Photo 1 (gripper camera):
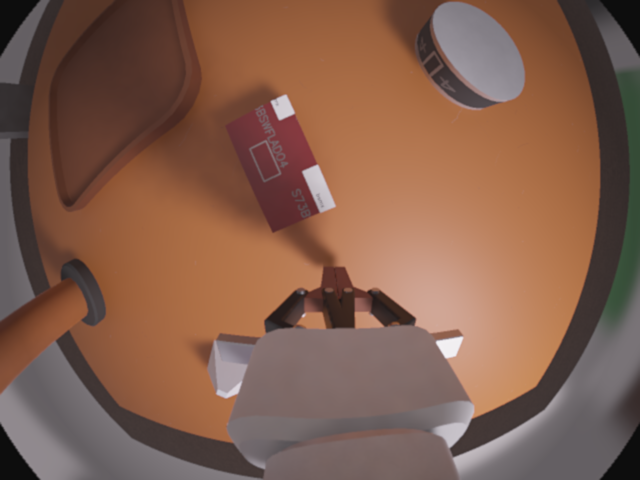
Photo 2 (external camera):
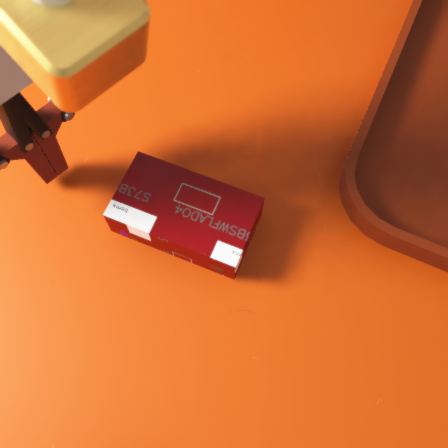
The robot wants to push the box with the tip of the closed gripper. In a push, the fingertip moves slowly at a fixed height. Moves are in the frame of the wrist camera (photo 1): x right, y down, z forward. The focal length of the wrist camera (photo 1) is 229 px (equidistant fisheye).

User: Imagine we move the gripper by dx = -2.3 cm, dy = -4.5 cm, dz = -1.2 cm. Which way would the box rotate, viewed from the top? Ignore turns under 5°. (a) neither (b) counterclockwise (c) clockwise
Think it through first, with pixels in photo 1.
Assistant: The push goes from (334, 272) to (300, 207).
In photo 1, it goes mostly up.
The center of mass is at (281, 163).
The push's line passes through the center of mass.
Pushing up, through the center of mass, slides it with almost no turn.
Answer: a
